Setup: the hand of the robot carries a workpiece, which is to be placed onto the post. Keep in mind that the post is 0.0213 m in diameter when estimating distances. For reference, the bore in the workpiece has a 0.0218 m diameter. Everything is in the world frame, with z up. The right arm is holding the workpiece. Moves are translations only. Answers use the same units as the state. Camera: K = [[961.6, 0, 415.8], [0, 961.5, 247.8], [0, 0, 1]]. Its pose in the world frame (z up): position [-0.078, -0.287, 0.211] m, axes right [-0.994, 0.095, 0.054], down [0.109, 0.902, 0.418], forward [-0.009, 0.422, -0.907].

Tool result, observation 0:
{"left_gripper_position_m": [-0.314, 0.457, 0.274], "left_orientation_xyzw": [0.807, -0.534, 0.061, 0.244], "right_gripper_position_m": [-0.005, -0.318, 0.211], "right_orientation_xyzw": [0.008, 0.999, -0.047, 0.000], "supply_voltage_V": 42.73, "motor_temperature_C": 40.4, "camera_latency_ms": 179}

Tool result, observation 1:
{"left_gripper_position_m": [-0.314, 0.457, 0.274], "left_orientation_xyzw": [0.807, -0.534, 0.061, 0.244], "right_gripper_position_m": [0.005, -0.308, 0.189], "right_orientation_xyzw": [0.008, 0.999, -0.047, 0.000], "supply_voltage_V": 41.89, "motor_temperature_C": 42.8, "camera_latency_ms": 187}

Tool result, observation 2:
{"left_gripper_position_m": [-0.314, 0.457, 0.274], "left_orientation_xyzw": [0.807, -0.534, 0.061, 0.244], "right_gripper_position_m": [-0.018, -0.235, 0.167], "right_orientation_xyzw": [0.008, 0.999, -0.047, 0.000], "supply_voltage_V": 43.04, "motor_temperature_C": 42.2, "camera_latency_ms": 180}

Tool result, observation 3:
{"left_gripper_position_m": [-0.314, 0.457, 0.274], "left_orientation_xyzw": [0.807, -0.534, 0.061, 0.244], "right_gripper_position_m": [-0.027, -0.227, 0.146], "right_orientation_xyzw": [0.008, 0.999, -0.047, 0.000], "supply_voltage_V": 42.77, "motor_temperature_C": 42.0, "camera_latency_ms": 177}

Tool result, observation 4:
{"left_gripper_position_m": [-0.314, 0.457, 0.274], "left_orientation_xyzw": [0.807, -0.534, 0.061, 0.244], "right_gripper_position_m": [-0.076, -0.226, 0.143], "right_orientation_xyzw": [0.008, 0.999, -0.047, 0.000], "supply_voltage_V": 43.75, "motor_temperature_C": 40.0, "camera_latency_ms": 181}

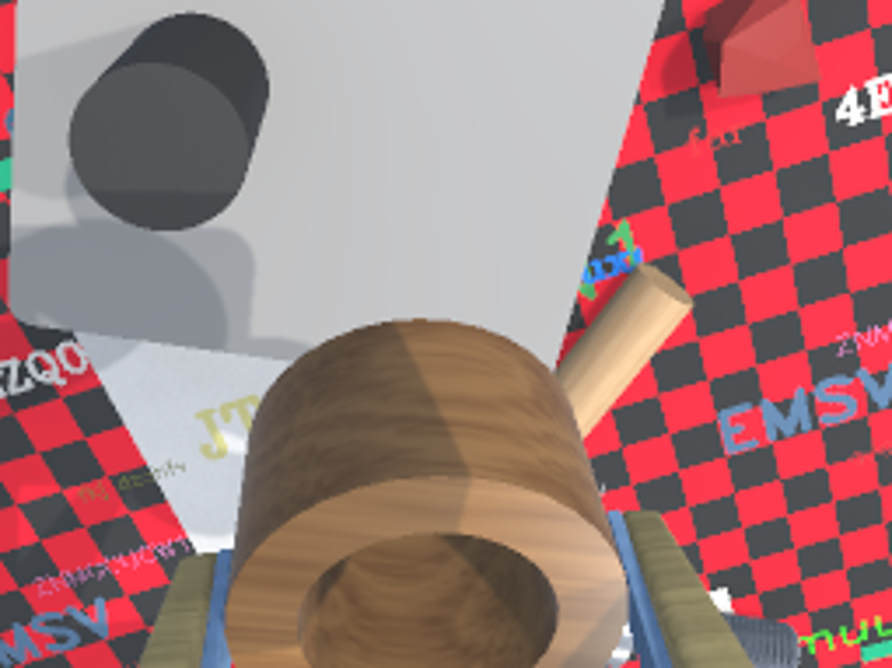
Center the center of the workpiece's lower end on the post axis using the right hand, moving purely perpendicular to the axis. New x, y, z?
[-0.049, -0.251, 0.143]
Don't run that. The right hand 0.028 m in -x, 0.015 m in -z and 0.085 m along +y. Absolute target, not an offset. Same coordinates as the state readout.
[-0.104, -0.141, 0.128]
